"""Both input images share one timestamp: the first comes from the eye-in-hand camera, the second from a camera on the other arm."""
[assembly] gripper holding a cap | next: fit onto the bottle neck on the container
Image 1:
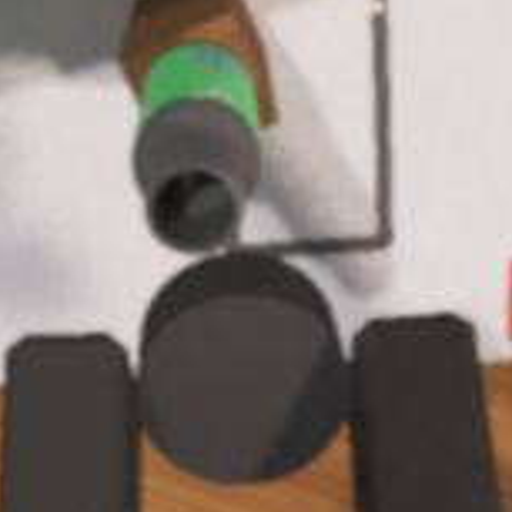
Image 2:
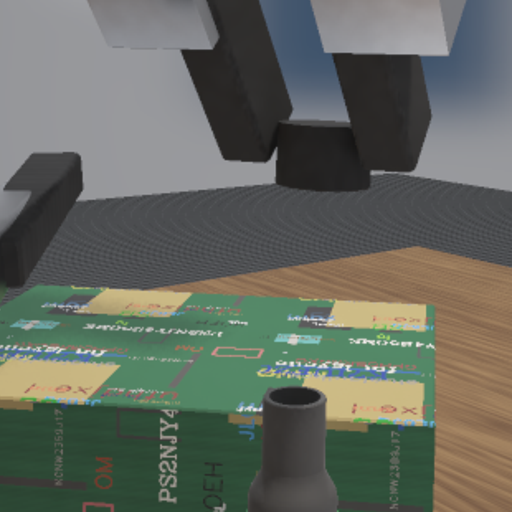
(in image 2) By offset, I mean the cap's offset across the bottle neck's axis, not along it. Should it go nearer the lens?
No

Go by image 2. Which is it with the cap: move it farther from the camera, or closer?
Move it farther from the camera, 1 mm.

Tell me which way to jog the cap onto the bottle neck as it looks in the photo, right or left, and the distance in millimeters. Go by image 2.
Left, 4 millimeters

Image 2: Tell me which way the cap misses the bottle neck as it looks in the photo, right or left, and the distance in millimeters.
Right, 4 millimeters
